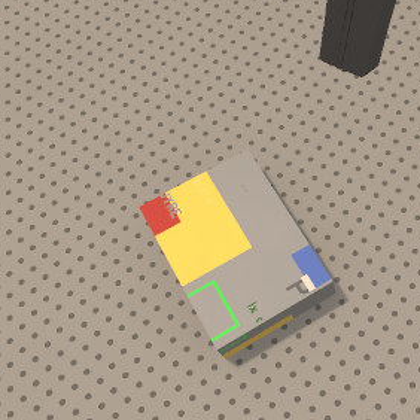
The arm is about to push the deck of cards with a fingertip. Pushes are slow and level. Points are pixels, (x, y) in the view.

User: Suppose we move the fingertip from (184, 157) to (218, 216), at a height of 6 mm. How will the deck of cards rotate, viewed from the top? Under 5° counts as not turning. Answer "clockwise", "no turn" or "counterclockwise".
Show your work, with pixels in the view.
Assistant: In the view, it goes mostly down.
The center of mass is at (237, 249).
The push's line passes through the center of mass.
Pushing down, through the center of mass, slides it with almost no turn.
Answer: no turn
